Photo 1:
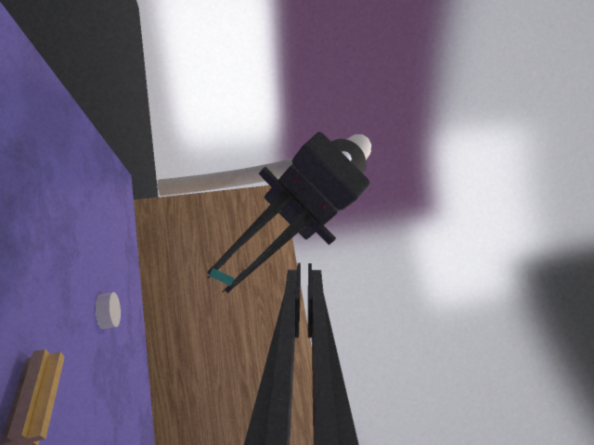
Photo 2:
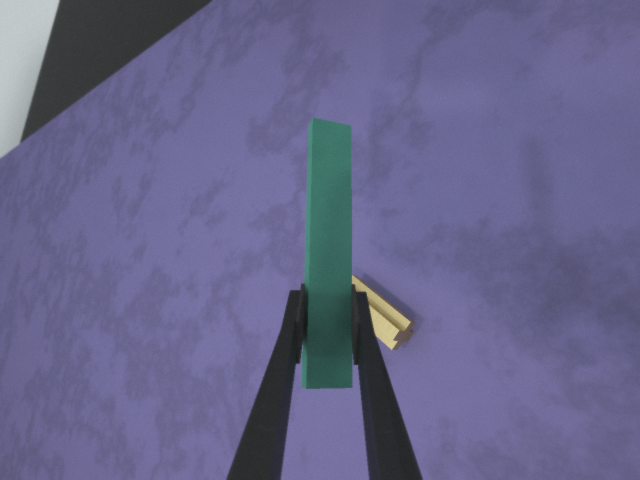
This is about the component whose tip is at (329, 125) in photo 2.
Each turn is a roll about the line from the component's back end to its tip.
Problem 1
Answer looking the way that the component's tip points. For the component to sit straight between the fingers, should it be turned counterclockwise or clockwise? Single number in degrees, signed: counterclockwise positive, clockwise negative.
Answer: 20
